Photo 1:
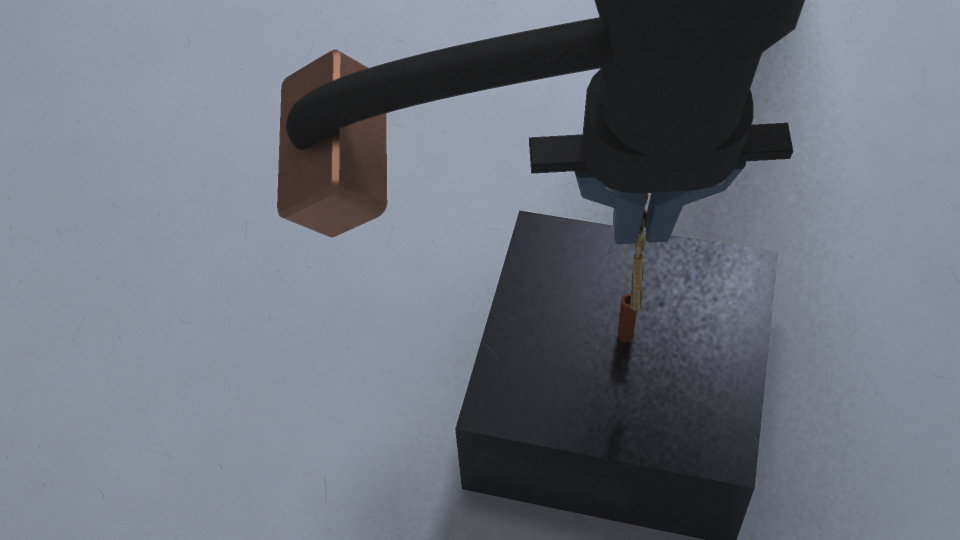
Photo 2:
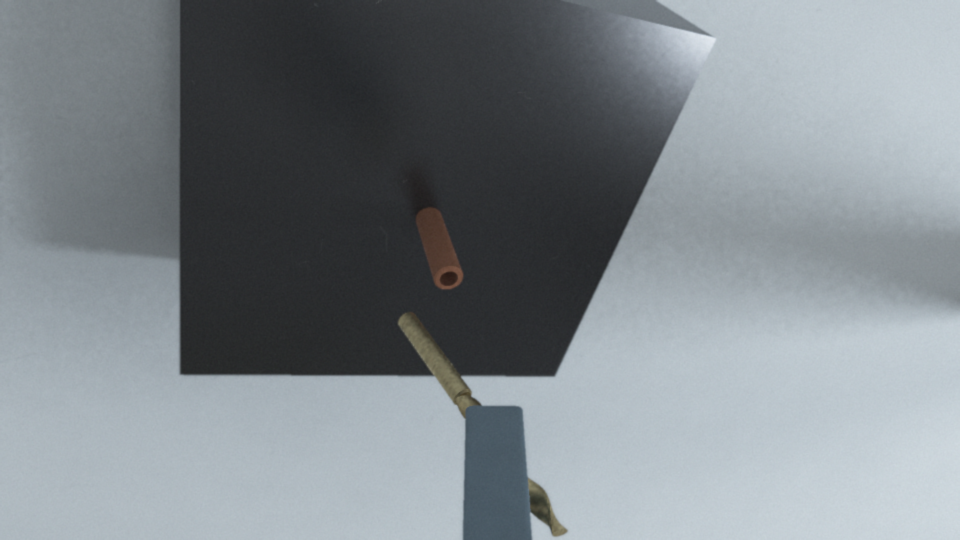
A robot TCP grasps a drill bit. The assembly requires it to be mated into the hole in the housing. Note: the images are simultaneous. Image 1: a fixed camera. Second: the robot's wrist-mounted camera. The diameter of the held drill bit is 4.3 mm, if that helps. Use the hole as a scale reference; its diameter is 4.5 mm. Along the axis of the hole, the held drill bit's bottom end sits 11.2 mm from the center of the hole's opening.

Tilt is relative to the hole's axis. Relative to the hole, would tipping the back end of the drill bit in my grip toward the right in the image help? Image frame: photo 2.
No
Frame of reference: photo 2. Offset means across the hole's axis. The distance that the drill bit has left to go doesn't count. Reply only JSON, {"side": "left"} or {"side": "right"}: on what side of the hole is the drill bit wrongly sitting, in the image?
{"side": "left"}
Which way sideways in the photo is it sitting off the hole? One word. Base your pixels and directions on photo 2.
left
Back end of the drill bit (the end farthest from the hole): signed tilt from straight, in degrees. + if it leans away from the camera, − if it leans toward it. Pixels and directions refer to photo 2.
3.5°
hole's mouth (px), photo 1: [629, 300]
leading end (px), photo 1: [635, 307]
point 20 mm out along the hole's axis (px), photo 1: [633, 271]
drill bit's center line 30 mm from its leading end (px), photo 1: [639, 246]
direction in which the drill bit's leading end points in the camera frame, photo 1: [0.03, 0.82, 0.58]
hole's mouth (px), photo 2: [448, 278]
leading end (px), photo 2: [406, 318]
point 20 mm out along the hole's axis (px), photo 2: [468, 336]
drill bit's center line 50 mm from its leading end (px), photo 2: [533, 495]
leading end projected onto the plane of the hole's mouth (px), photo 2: [398, 287]
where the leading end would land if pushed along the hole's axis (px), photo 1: [633, 323]
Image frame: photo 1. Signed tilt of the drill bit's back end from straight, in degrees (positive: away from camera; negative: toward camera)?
+16.3°
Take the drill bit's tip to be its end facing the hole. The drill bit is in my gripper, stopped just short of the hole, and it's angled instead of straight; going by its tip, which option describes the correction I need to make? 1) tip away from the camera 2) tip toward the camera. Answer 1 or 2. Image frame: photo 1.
1
